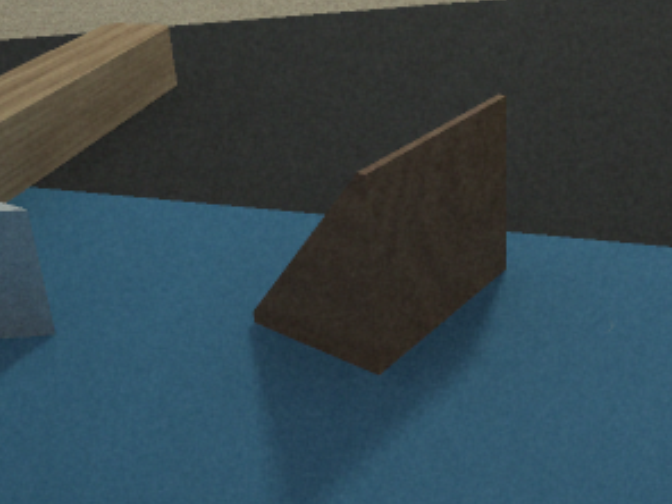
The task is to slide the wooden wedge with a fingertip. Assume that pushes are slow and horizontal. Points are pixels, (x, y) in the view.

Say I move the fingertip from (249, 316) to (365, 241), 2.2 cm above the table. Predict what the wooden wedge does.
It slides along with almost no turn.

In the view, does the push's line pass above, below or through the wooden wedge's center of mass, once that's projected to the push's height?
Through it

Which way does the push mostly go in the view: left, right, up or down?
right
